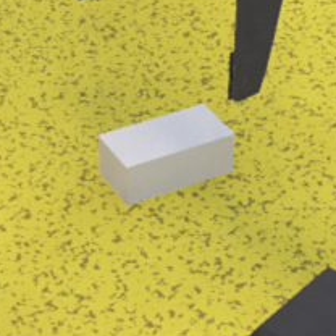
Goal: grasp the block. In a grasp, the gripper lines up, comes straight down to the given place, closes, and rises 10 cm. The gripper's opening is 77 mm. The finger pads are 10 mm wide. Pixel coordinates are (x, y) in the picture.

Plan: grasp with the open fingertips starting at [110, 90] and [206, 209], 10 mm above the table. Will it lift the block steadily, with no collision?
Yes.
